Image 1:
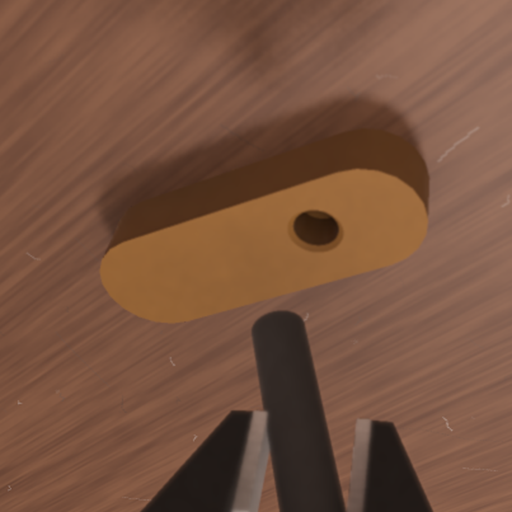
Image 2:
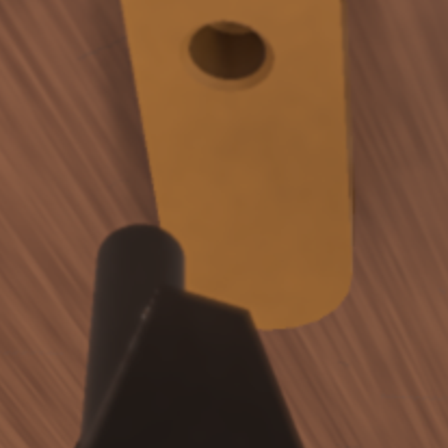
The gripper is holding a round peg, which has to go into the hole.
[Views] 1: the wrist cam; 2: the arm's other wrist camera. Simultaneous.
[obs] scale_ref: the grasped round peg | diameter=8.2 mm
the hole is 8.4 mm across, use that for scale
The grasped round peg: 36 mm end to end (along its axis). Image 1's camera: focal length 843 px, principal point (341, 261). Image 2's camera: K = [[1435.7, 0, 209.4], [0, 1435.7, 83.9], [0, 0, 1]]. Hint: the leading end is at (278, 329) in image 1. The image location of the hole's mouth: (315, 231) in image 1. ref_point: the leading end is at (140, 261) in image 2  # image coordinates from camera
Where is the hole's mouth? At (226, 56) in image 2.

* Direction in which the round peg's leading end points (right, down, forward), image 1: [-0.19, -0.68, 0.71]

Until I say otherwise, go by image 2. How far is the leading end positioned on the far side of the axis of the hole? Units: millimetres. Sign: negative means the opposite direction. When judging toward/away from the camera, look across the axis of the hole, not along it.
0.9

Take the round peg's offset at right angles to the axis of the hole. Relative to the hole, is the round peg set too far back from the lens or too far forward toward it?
Too far back from the lens, 0.9 mm.
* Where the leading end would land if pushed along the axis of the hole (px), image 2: (176, 54)

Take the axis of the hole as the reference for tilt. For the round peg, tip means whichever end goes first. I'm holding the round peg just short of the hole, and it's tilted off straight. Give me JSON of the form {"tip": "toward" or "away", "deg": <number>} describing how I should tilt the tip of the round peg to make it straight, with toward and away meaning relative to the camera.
{"tip": "toward", "deg": 16.1}
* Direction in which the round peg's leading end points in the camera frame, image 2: [-0.02, -0.46, 0.89]
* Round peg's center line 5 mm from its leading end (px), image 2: (139, 293)
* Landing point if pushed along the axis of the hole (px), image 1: (303, 209)
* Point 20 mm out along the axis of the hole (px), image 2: (208, 193)
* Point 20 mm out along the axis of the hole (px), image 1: (300, 310)
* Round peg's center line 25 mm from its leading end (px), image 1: (304, 470)
